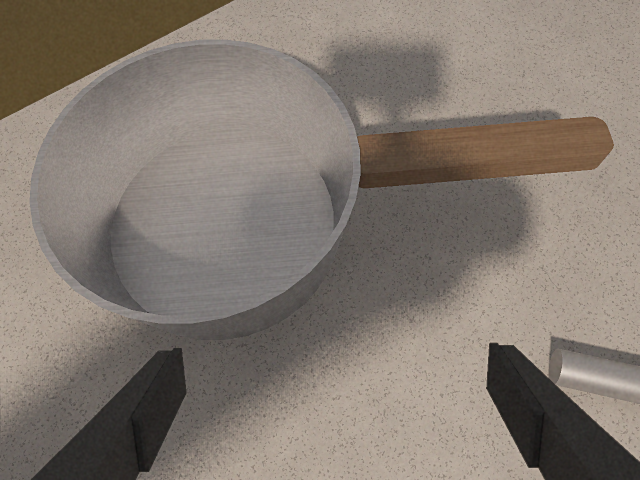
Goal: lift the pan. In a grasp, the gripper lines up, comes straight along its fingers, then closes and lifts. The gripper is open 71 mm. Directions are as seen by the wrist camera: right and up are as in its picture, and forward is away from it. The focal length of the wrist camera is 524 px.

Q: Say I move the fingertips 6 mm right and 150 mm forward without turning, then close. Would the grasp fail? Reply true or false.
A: true

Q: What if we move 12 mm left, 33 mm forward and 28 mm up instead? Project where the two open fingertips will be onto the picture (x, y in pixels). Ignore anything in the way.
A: [172, 249] and [409, 244]

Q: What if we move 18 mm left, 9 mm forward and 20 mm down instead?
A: [123, 438] and [404, 435]
